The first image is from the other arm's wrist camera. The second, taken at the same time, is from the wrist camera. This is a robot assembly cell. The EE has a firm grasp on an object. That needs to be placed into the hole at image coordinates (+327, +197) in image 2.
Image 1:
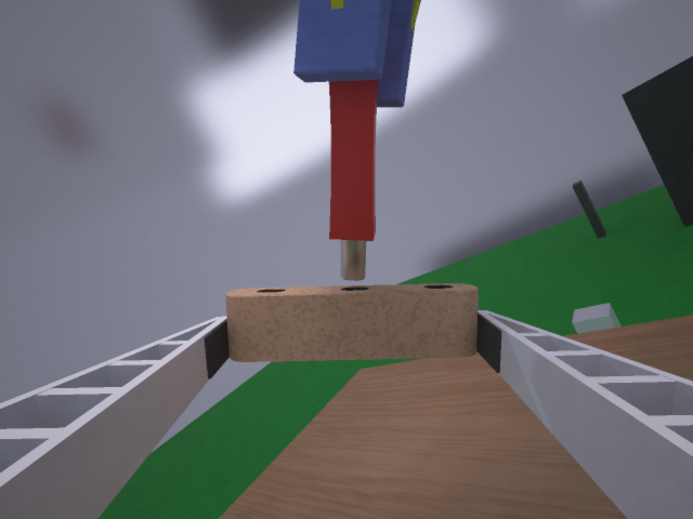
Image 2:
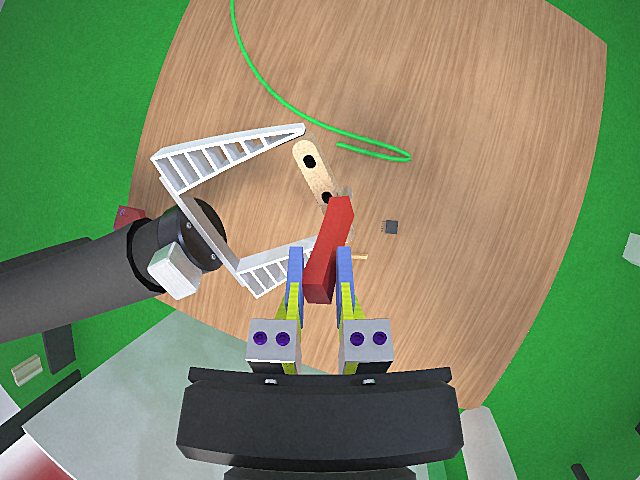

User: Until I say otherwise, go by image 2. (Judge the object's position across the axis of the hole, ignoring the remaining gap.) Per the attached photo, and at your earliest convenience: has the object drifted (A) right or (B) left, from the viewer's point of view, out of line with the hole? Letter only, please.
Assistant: A

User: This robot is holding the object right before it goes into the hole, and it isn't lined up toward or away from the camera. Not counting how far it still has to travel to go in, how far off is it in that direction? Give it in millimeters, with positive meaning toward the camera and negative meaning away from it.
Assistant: +4.1 mm

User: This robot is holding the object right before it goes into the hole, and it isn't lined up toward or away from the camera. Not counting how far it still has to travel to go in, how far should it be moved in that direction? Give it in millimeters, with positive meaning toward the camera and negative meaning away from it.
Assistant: -4.1 mm

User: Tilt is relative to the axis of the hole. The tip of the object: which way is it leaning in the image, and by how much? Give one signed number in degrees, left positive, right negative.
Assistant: -16°

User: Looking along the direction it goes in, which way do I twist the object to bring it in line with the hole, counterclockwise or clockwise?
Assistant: Twist it 8° counterclockwise.

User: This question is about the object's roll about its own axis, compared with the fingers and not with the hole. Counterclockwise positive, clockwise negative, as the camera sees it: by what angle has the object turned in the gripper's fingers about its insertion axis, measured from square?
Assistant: 17°

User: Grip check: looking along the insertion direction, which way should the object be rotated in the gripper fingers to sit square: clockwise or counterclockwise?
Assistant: Clockwise

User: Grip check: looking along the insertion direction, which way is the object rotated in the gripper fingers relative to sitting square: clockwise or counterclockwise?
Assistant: Counterclockwise

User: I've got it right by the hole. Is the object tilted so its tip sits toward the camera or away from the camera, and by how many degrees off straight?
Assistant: Tip toward the camera, 6°

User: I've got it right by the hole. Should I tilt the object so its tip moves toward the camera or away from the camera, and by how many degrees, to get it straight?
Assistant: Tip away from the camera, 6°
